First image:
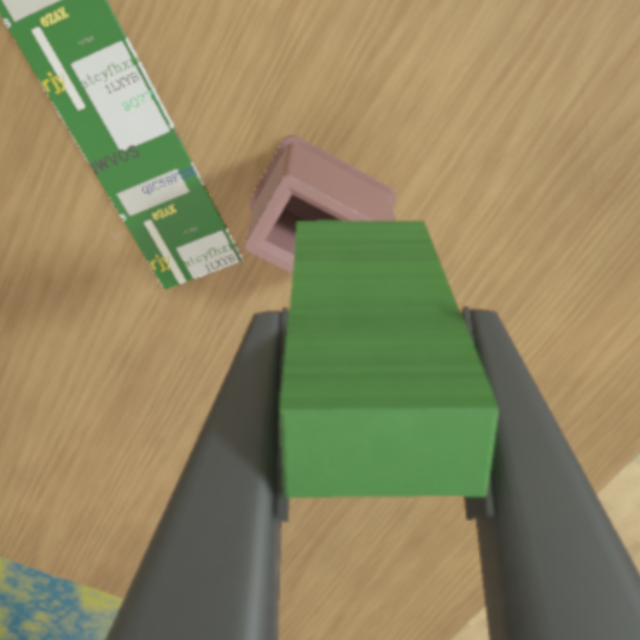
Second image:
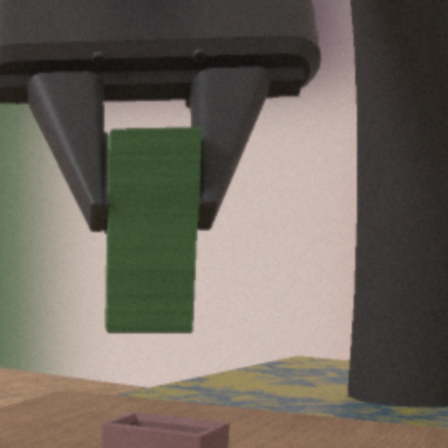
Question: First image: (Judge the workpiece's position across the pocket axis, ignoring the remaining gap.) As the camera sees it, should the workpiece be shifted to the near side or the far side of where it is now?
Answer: the far side

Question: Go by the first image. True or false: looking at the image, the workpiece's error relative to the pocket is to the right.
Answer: True

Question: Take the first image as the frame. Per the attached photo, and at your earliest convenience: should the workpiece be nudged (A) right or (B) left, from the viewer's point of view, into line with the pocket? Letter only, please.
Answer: B

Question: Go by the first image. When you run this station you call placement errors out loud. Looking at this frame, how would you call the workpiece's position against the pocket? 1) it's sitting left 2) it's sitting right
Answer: 2

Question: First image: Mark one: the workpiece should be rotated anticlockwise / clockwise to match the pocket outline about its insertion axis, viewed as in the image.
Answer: clockwise
